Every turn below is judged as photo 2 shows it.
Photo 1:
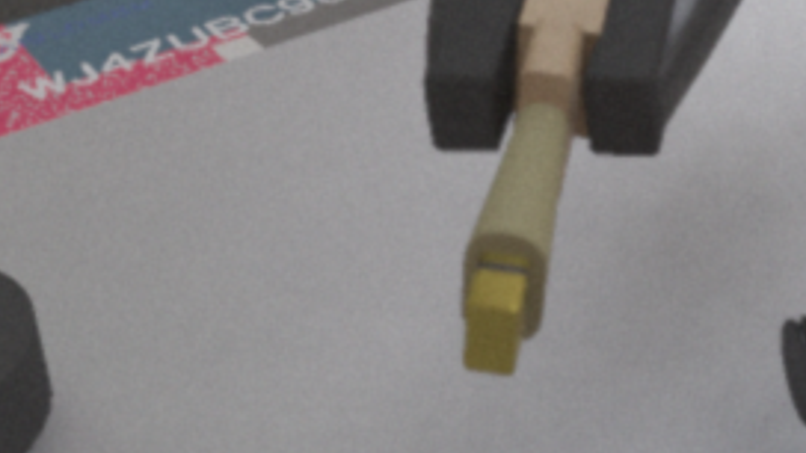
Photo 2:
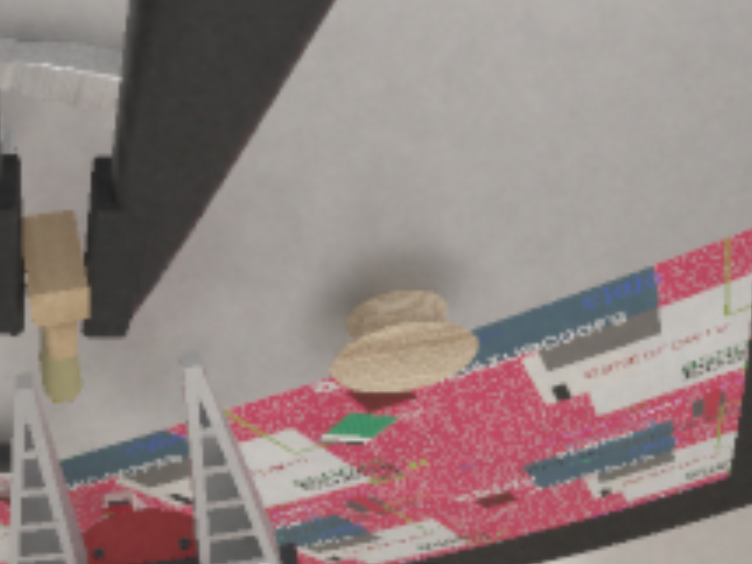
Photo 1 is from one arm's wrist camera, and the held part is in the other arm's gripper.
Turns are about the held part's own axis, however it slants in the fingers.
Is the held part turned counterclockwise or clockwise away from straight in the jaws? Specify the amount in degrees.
9.5 degrees counterclockwise

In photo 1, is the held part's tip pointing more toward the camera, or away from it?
Toward

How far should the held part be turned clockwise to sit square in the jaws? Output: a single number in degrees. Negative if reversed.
9.5
